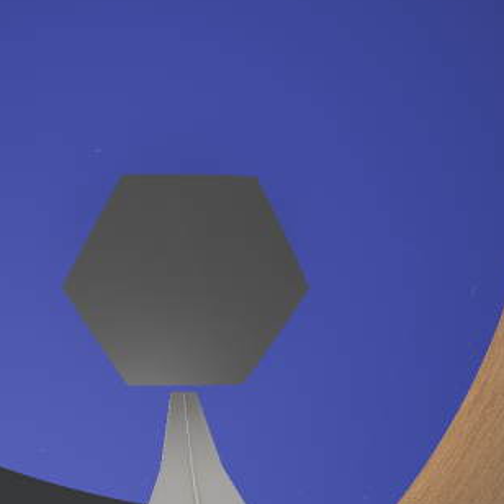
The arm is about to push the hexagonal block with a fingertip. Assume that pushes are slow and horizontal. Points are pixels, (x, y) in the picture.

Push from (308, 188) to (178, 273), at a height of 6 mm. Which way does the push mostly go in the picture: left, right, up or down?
left

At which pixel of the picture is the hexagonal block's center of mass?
(185, 275)

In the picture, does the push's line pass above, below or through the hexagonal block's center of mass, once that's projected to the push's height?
Through it

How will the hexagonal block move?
It slides along with almost no turn.
